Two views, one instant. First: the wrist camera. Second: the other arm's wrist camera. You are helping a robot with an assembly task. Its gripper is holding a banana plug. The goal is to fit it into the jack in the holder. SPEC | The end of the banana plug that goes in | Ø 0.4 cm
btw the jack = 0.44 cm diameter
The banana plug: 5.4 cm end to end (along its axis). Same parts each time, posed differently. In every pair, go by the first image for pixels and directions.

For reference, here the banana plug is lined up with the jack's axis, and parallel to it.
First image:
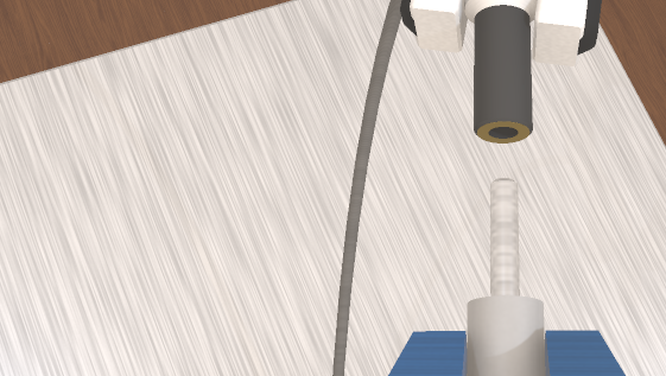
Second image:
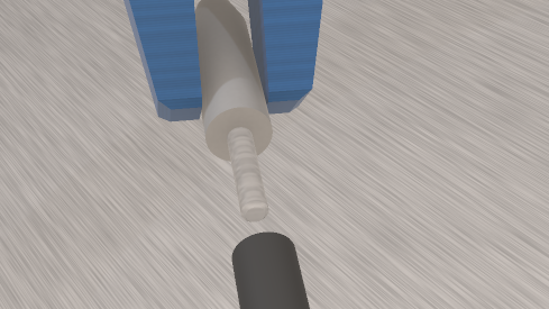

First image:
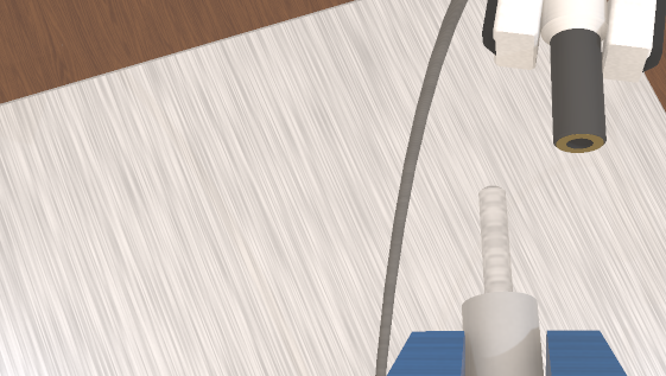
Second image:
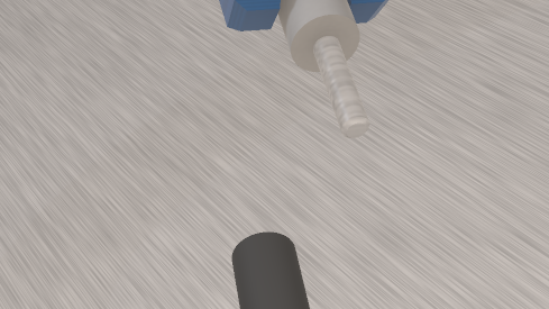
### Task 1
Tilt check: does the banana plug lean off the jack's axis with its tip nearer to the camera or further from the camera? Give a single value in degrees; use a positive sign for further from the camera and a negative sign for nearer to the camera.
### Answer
+7
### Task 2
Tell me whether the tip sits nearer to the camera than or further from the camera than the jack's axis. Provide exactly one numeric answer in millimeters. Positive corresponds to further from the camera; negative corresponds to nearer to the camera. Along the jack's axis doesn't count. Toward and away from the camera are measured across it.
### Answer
-11
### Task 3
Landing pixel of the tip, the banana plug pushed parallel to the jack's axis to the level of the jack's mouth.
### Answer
[491, 118]
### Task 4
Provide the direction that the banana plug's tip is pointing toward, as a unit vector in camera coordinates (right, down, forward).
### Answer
[-0.05, -0.89, 0.46]
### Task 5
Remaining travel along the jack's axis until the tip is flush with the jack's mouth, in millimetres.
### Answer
12 mm

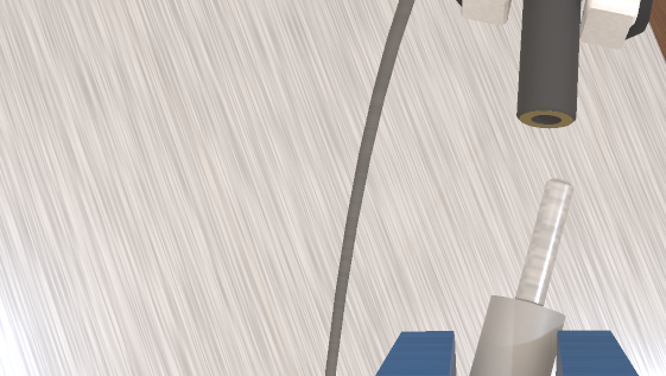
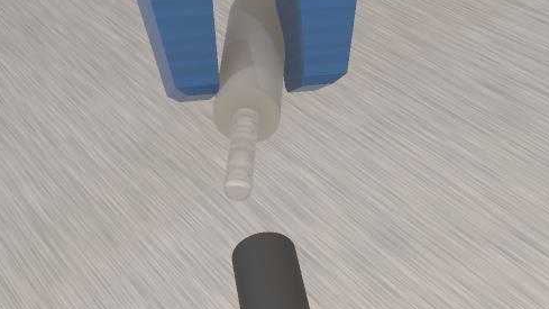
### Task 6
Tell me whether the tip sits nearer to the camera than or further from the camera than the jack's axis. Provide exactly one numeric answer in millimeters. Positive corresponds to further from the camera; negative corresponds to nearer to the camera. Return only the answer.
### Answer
-2
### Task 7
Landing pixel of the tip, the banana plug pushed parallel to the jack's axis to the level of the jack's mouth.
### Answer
[563, 115]
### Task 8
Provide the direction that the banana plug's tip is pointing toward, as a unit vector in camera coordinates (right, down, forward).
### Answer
[0.27, -0.94, 0.21]
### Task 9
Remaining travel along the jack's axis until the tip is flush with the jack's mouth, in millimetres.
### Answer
10 mm

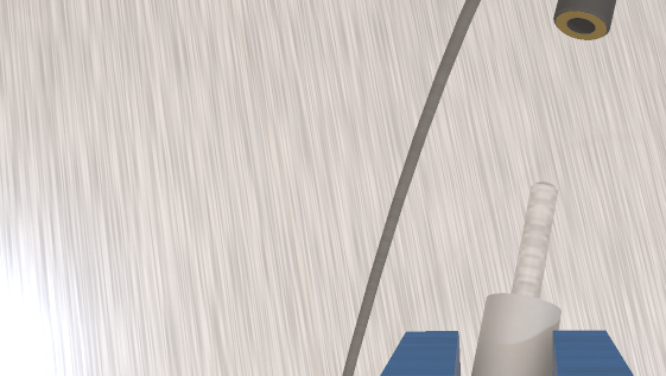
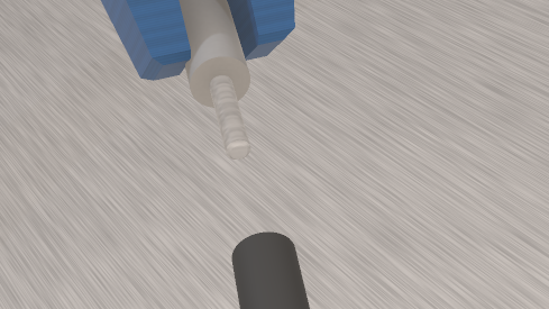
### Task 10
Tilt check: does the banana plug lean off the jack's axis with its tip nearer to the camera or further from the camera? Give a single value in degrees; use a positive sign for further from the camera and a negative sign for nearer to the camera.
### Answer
+2
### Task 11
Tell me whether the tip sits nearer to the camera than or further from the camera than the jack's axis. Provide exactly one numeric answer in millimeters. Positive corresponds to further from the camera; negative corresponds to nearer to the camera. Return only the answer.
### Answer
+3
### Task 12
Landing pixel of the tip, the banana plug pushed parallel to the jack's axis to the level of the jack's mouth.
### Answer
[580, 36]
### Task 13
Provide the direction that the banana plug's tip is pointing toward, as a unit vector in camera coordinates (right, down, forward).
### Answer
[0.19, -0.91, 0.36]
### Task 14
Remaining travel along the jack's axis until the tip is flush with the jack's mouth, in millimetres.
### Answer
25 mm

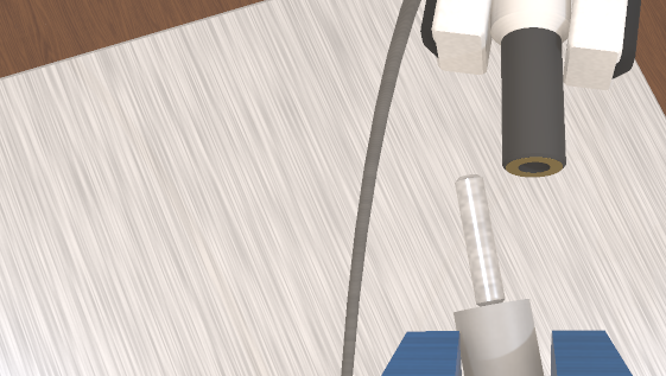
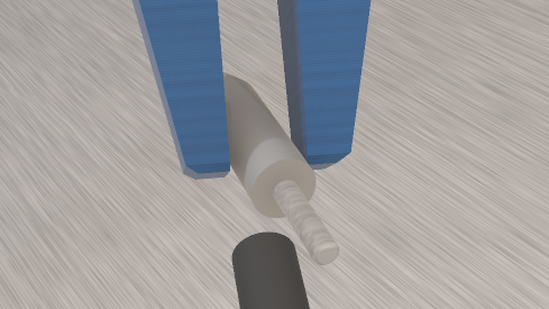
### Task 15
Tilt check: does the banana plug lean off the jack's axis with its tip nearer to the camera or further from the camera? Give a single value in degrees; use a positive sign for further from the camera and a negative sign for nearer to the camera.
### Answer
-9
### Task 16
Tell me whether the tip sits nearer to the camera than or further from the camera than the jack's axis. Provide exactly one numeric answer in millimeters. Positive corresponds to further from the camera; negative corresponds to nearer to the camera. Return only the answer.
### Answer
+2
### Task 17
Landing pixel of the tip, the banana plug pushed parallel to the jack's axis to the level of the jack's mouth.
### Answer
[468, 173]
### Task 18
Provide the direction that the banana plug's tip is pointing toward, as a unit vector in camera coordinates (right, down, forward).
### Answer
[-0.18, -0.97, 0.16]
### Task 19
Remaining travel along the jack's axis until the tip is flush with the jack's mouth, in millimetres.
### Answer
0 mm
